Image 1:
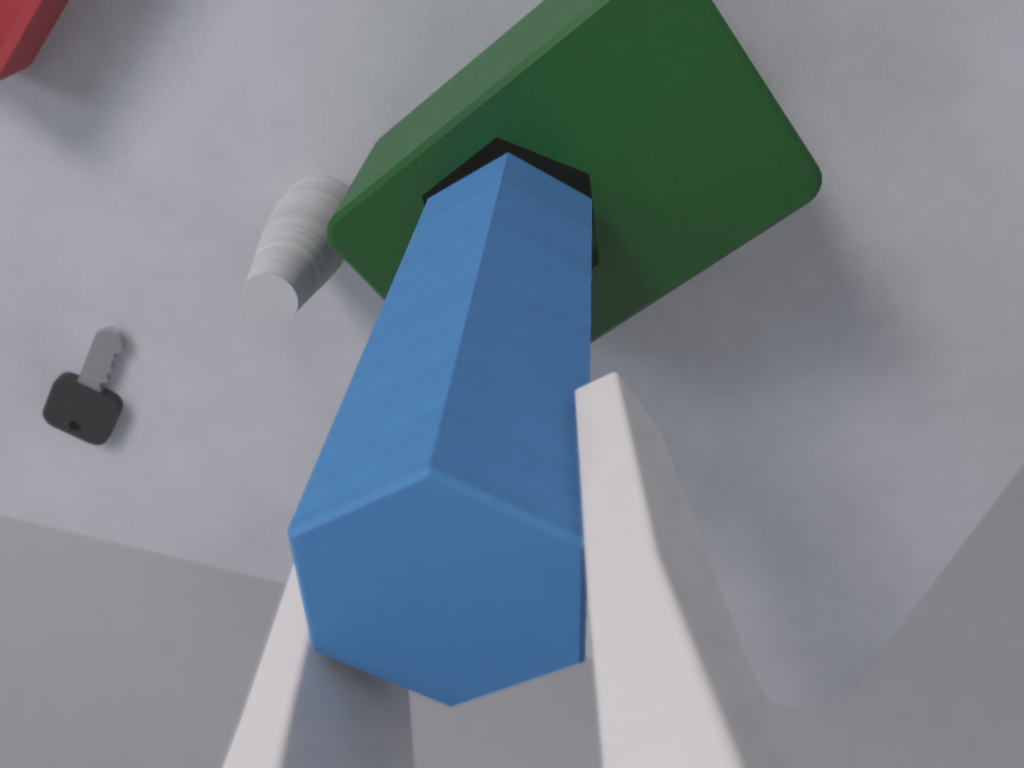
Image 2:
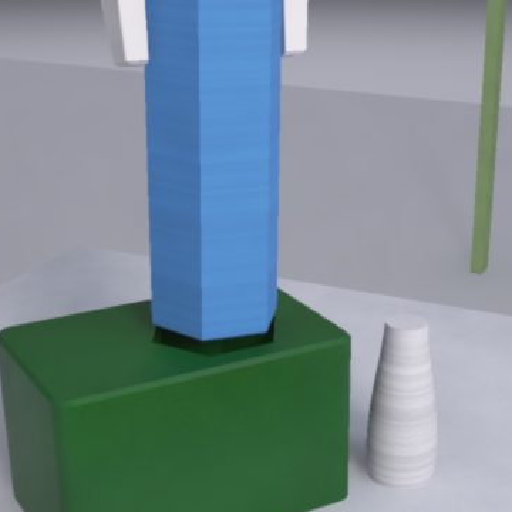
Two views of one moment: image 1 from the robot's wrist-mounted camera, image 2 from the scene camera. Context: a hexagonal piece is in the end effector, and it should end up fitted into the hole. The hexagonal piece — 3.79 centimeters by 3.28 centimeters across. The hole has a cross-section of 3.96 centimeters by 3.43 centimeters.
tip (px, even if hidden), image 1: [511, 241]
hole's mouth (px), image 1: [512, 230]
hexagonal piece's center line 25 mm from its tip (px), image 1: [500, 297]
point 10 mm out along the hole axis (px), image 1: [509, 250]
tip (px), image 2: [215, 317]
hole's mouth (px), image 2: [215, 328]
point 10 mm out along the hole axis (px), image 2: [214, 296]
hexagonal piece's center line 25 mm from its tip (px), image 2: [215, 234]
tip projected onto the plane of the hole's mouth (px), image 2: [216, 327]
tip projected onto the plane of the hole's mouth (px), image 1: [511, 235]

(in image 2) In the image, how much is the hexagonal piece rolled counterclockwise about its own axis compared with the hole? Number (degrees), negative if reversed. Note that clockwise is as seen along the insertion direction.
-7

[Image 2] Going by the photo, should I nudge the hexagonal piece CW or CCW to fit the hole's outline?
Nudge it 7° CCW.

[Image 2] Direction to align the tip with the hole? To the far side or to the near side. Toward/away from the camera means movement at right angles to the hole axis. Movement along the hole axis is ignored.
near side

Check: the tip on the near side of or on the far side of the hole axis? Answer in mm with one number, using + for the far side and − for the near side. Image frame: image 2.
1.0

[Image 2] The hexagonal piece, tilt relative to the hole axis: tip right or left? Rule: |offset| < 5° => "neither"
neither

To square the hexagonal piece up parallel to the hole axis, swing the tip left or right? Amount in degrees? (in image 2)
1° right

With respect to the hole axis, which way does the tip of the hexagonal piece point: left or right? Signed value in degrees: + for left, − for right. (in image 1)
-1
